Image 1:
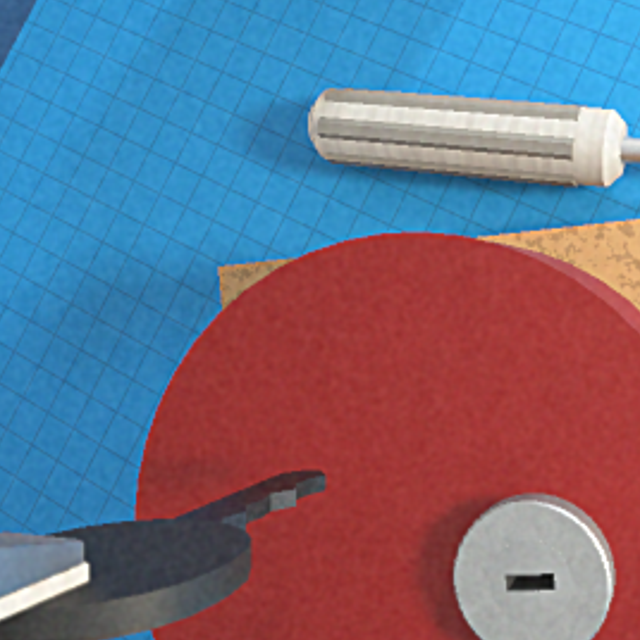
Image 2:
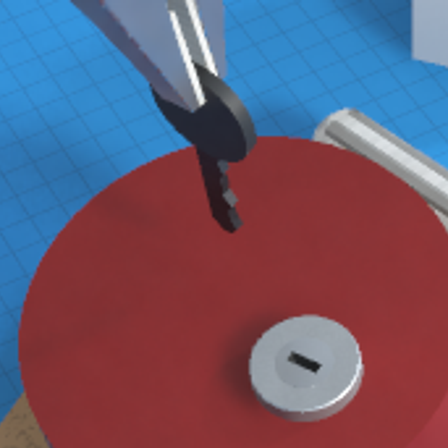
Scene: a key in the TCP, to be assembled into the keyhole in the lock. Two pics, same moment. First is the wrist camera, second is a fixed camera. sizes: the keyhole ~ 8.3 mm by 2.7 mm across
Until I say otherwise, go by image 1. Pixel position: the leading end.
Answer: x=313, y=477
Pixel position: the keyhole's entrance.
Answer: x=530, y=582
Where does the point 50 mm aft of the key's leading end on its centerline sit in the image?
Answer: x=63, y=594
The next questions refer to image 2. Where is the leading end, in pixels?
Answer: x=230, y=227
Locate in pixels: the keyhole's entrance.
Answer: x=304, y=362
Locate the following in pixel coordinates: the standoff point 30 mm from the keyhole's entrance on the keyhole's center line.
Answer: x=287, y=290
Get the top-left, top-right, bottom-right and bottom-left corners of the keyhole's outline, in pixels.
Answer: x=292, y=351, x=322, y=364, x=316, y=373, x=286, y=360
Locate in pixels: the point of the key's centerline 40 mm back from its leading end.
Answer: x=205, y=121
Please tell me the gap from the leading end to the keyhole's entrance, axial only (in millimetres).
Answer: 7 mm
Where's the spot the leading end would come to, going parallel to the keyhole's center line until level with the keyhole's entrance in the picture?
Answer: x=234, y=245
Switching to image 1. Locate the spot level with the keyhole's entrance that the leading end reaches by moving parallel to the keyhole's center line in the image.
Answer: x=335, y=467
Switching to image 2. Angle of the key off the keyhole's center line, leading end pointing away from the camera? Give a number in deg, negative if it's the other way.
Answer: 0
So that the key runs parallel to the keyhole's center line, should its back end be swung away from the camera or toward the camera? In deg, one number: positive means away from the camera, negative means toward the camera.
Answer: 0
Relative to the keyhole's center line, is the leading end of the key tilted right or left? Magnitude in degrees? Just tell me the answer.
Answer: left, 1°
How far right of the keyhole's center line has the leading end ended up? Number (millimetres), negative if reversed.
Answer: -9
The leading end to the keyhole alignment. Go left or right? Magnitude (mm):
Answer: right, 9 mm
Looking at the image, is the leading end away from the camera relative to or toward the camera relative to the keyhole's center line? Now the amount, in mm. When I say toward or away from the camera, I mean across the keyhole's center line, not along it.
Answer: away, 38 mm
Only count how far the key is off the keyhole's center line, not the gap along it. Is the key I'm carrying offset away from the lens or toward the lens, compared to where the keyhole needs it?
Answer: It's offset away from the lens.
